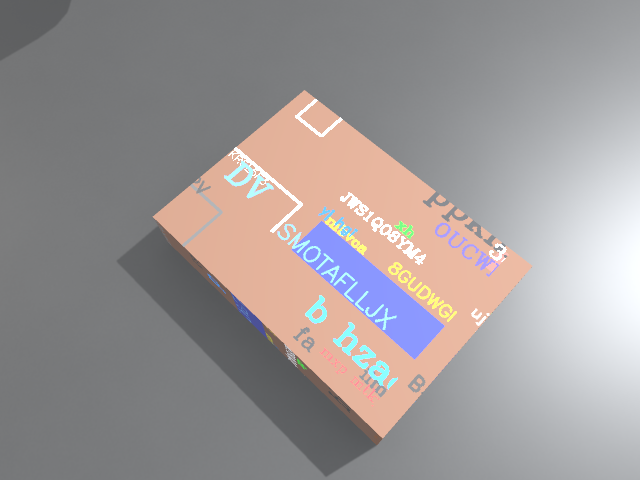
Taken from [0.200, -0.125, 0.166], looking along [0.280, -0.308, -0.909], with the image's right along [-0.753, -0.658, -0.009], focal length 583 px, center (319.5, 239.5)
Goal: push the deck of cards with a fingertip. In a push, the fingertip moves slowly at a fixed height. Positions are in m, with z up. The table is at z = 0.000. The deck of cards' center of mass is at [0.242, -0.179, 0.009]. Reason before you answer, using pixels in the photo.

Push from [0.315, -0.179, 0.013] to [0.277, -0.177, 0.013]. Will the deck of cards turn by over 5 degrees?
Center of mass: [337, 253]
Path: [163, 108] to [244, 179]
Looking along the push, its line passes 0.003 m right of the center of mass.
That leaves almost no lever to turn it.
Answer: No
